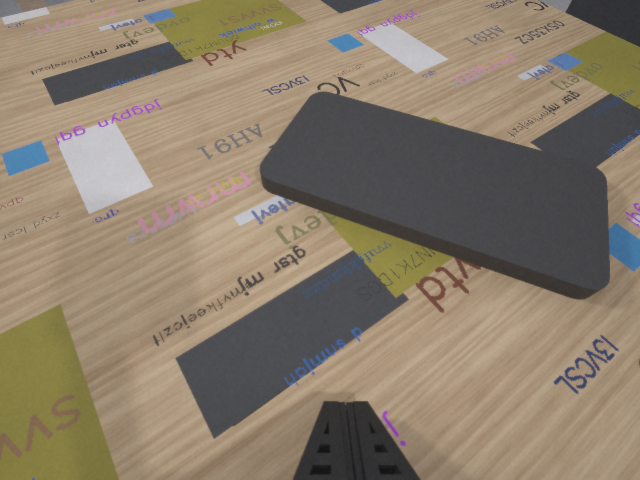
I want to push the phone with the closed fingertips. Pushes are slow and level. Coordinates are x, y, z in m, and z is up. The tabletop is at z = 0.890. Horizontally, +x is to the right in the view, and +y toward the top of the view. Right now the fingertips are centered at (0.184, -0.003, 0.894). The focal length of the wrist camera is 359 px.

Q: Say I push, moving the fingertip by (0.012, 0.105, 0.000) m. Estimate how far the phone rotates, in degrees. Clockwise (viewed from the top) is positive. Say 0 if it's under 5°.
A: 26
